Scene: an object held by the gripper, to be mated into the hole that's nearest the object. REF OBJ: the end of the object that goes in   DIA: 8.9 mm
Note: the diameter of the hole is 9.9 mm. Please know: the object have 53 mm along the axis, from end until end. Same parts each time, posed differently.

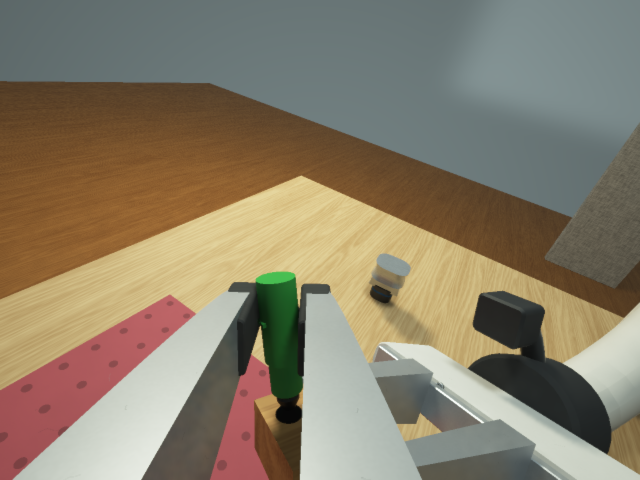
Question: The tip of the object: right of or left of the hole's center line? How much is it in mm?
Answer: 0 mm
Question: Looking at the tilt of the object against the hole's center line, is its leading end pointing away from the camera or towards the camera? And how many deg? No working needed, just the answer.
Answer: 3 degrees towards
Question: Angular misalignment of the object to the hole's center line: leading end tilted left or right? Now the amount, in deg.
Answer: 6 degrees right
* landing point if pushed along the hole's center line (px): [289, 407]

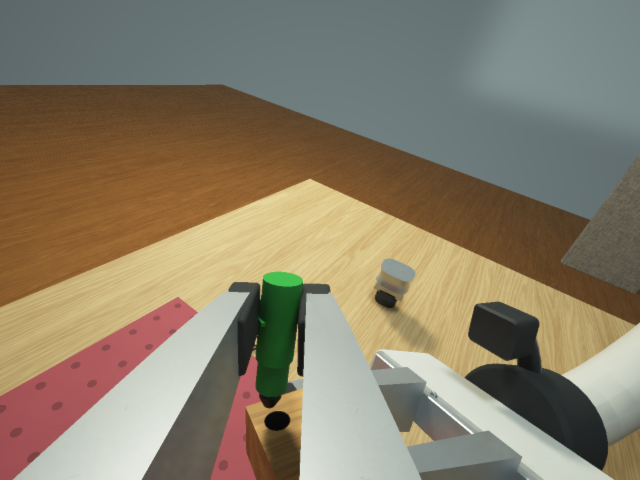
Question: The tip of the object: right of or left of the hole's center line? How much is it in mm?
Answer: 3 mm left
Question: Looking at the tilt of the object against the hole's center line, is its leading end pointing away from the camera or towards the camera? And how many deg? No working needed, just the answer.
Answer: 1 degree away
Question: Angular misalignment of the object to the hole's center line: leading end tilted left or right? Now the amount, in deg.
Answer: 6 degrees left
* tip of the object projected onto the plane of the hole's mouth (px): [269, 420]

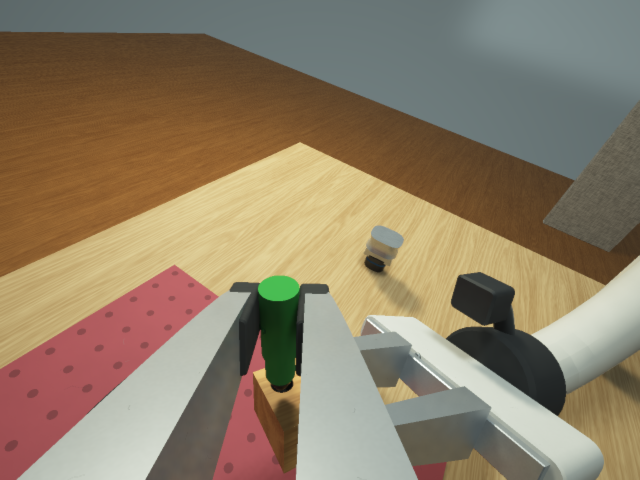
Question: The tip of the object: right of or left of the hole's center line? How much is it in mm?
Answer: 1 mm left
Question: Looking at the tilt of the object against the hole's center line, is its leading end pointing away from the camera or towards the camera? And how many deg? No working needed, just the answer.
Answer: 10 degrees away
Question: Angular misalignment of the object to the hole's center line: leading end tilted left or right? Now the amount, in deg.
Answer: 1 degree right
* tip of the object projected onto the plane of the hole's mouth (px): [280, 396]

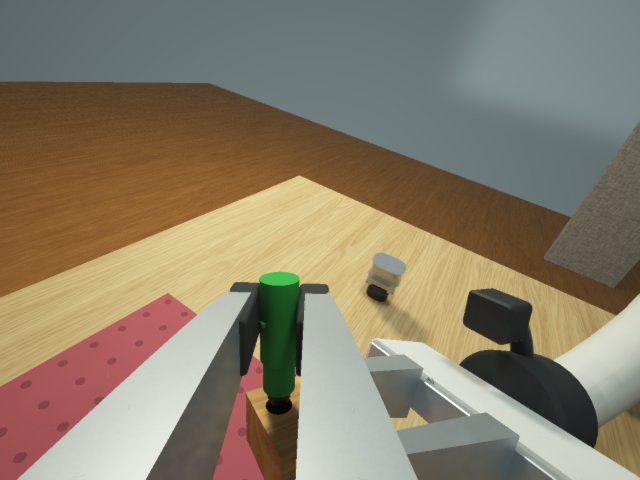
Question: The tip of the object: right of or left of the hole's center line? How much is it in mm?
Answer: 0 mm
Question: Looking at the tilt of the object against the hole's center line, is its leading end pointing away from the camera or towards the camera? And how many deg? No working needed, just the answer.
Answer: 0 degrees
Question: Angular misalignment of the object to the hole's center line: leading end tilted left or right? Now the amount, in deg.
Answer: 0 degrees
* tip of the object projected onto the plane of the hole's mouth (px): [279, 404]

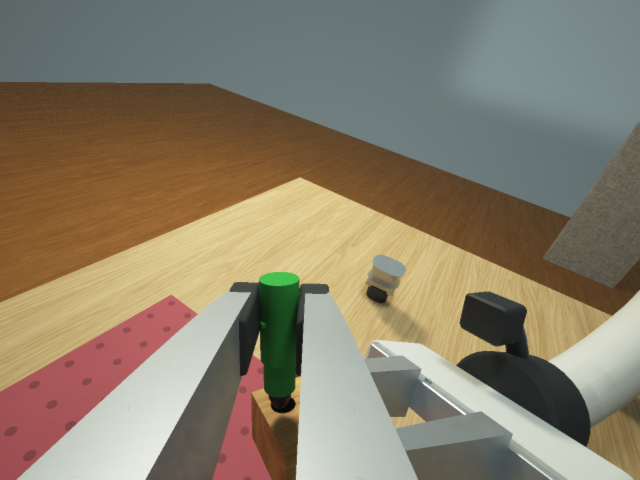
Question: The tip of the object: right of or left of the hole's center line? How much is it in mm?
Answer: 1 mm left
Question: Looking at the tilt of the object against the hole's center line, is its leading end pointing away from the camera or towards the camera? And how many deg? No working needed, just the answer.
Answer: 0 degrees
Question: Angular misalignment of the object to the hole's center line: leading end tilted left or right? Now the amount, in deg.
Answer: 1 degree right
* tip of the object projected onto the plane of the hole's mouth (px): [279, 414]

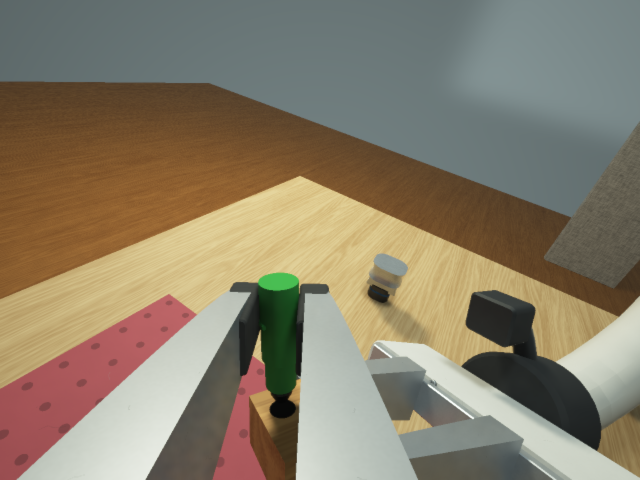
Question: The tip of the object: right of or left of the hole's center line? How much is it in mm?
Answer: 0 mm
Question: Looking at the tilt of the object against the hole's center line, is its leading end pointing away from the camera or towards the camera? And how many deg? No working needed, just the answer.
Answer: 5 degrees away
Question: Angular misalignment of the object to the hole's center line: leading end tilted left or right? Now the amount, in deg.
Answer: 1 degree right
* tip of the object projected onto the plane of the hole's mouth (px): [281, 400]

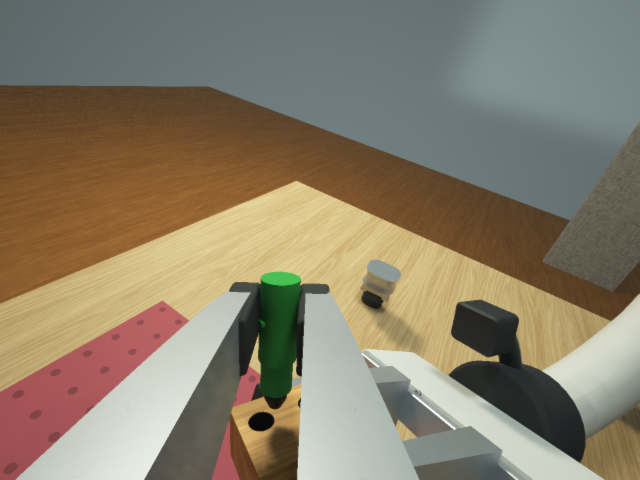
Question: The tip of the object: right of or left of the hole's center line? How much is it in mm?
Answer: 5 mm right
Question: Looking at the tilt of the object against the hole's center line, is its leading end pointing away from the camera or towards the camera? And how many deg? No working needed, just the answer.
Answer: 0 degrees
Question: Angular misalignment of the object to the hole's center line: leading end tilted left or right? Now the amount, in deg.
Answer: 2 degrees left
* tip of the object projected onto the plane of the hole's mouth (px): [275, 421]

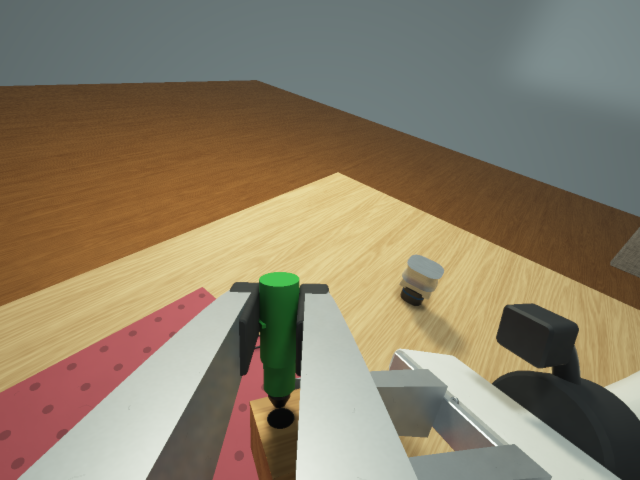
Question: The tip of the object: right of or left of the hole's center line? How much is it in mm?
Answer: 1 mm left
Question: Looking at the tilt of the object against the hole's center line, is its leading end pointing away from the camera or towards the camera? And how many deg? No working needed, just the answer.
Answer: 0 degrees
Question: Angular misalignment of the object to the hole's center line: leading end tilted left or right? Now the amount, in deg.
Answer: 0 degrees
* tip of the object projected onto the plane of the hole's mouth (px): [279, 407]
